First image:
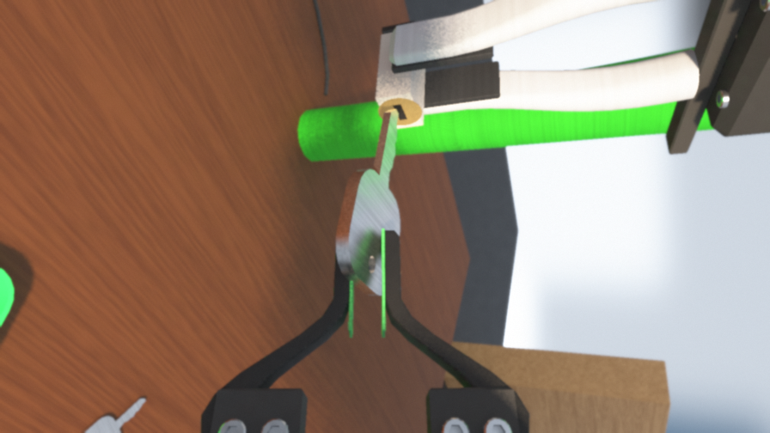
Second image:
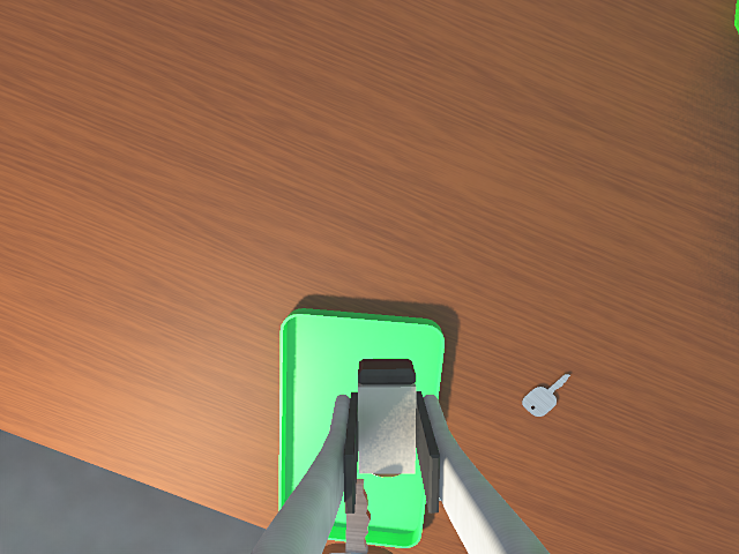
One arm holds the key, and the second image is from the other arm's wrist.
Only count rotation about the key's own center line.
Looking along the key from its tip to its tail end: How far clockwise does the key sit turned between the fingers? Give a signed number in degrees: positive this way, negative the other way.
22

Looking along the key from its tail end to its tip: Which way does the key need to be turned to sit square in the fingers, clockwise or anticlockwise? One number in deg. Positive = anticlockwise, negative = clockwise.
-22

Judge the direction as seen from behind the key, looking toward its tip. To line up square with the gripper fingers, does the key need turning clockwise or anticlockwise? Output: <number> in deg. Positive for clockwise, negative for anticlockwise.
22
